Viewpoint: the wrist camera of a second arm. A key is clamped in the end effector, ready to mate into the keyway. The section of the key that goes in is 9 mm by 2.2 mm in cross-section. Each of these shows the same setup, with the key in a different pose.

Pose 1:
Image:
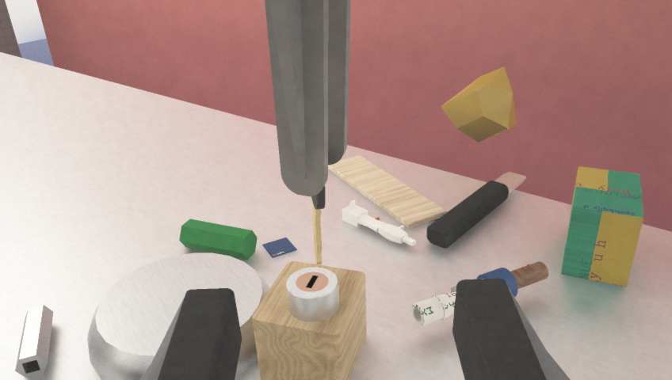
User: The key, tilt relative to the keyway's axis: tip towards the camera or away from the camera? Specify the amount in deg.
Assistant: 6° away
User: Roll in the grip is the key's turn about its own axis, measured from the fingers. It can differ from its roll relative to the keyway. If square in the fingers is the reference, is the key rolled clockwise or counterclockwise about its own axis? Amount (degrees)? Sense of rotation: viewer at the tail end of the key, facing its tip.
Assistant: 29° counterclockwise
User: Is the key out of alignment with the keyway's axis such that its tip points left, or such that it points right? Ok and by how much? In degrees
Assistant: 1° left
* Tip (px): [318, 262]
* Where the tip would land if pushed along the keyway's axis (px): [319, 281]

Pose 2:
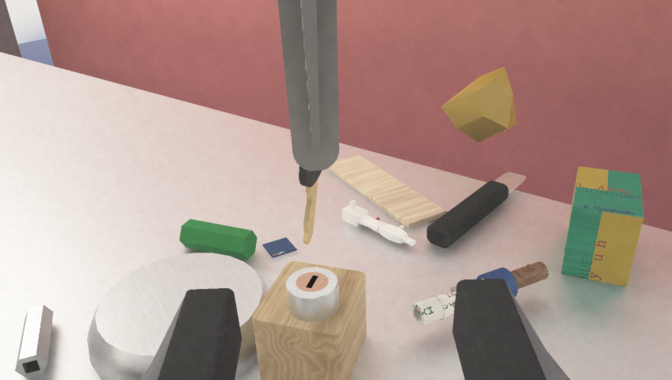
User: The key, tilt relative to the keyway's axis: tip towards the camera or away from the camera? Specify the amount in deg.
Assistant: 7° away
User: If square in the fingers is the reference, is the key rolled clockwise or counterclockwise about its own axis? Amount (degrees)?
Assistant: 24° clockwise
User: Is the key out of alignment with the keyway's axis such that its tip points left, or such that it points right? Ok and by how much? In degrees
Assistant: 7° left
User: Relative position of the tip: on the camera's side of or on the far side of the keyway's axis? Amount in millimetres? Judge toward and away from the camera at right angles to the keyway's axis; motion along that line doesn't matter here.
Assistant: 3.5 mm to the far side
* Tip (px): [306, 242]
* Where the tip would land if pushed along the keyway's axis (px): [309, 277]

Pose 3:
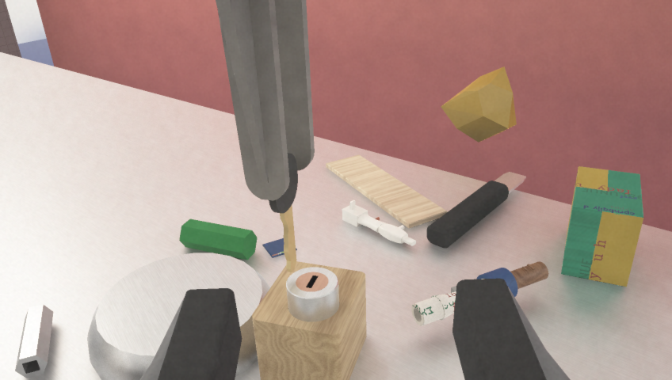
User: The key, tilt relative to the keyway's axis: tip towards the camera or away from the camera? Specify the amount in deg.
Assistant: 0°
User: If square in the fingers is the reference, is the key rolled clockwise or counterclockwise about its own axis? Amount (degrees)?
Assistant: 0°
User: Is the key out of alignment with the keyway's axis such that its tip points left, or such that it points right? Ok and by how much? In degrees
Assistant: 0°
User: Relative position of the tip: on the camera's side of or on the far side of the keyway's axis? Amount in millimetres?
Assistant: 5.2 mm to the far side
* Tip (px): [291, 270]
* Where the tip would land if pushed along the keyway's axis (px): [291, 276]

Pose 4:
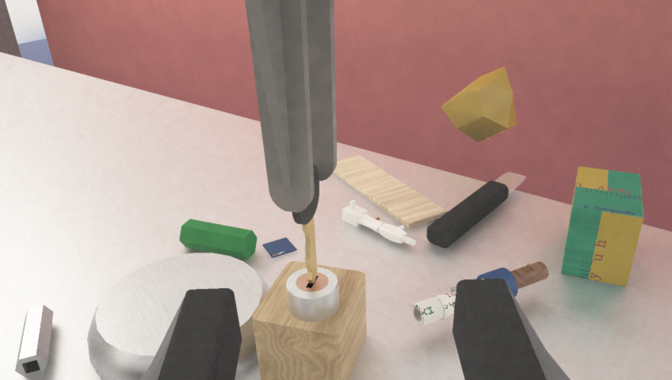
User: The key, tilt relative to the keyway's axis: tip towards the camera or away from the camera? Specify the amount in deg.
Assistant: 0°
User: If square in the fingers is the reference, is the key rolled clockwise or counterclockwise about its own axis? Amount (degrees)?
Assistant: 0°
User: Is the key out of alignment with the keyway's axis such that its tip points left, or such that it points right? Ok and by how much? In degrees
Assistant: 0°
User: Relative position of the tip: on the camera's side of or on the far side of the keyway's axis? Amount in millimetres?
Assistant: 0.0 mm
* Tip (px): [312, 281]
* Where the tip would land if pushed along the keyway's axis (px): [312, 281]

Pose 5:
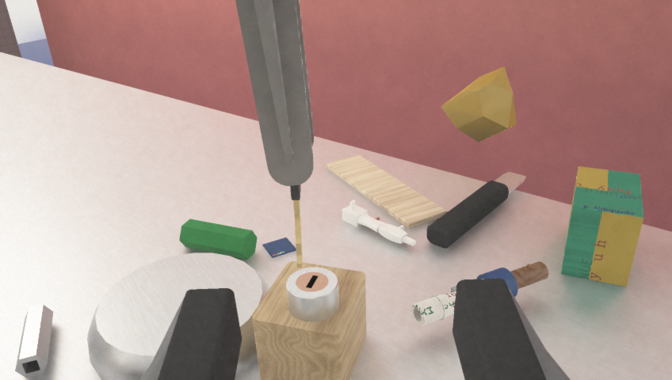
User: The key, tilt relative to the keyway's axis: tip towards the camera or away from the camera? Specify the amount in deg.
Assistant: 6° towards
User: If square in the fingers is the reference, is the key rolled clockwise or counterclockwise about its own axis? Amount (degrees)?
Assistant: 0°
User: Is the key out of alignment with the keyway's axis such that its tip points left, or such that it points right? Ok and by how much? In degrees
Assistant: 2° left
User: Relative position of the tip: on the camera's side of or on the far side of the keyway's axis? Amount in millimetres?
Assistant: 4.2 mm to the camera's side
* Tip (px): [299, 266]
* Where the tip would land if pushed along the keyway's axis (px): [301, 288]
